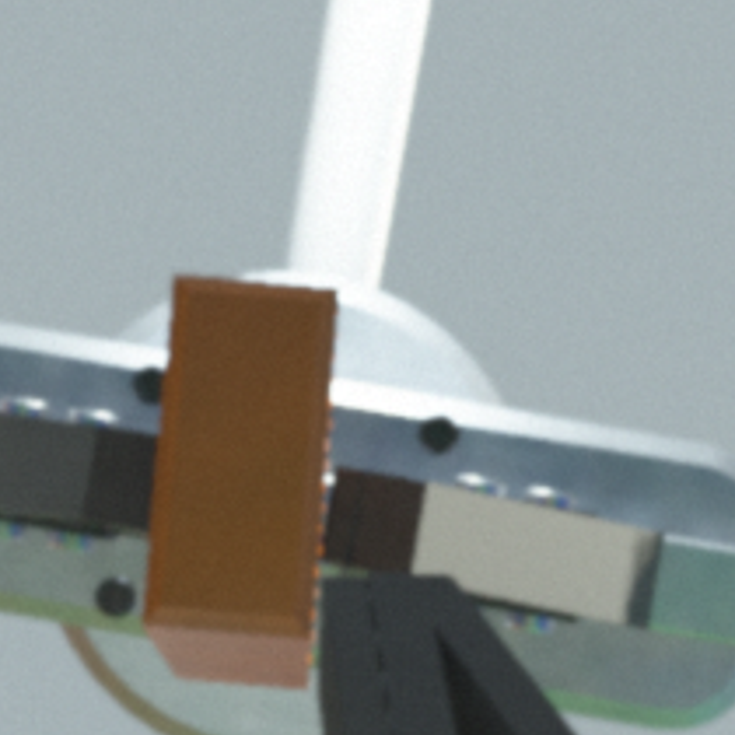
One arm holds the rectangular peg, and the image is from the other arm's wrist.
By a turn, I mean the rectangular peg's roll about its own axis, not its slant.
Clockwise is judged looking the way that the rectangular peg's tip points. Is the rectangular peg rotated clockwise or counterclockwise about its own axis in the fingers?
Clockwise
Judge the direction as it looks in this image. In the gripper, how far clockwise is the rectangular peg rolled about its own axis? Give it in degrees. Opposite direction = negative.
-5
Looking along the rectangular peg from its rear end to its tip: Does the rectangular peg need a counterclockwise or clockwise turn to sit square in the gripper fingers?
Counterclockwise
